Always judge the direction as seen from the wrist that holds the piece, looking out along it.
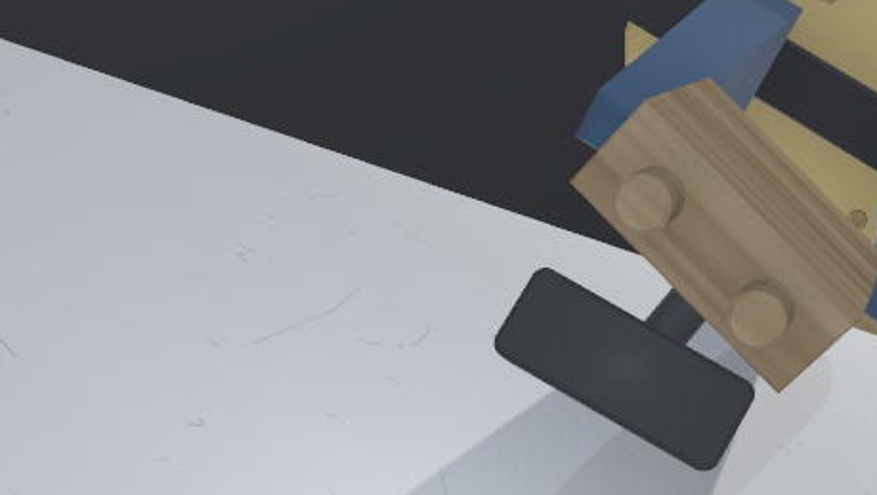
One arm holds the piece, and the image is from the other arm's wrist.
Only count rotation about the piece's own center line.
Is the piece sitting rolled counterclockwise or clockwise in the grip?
Counterclockwise
